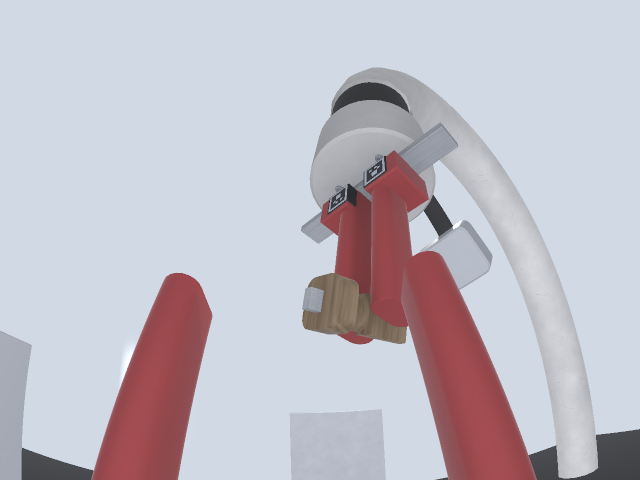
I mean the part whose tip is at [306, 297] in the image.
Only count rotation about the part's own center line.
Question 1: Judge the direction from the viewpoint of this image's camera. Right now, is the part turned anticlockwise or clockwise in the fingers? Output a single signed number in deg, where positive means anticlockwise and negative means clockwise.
-18.2
